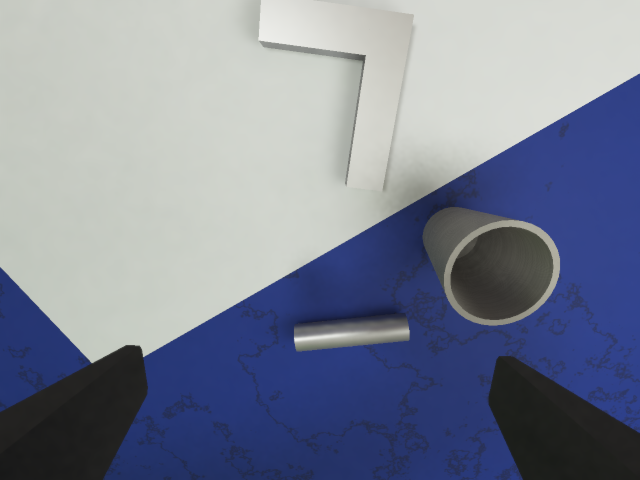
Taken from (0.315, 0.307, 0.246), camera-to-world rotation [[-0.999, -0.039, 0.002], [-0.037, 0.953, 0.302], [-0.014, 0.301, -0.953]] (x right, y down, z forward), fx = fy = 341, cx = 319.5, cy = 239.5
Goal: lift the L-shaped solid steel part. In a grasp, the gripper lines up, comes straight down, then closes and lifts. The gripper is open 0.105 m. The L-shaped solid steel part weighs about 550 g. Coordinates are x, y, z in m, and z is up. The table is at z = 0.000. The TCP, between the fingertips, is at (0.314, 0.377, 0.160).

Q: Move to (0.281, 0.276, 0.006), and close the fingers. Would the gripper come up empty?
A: No.

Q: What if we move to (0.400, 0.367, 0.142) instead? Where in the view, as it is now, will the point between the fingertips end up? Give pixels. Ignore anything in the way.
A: (70, 303)

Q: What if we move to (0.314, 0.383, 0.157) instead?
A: (317, 382)

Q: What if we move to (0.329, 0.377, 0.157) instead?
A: (270, 362)
